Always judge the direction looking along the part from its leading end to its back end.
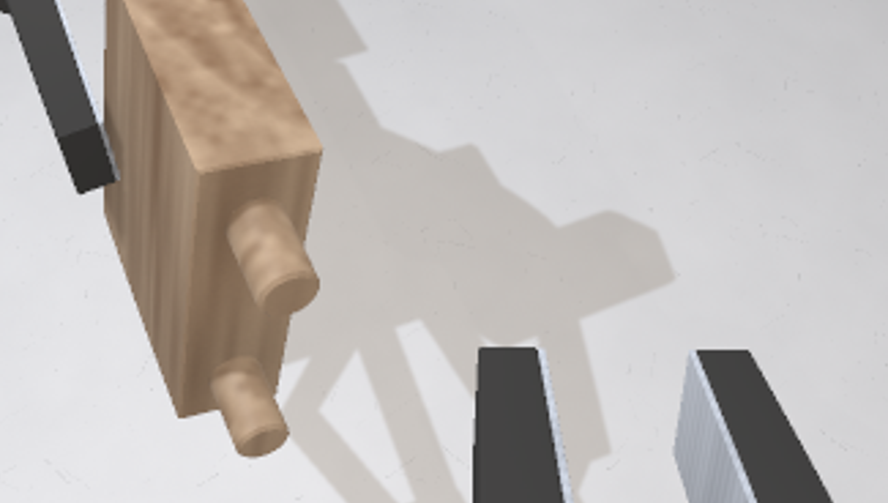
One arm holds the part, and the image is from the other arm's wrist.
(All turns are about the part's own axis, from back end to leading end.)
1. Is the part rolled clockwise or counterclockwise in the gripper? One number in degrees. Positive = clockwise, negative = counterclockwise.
13.1
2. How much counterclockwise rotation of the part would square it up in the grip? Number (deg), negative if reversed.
13.1
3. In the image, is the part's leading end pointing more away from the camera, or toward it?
toward
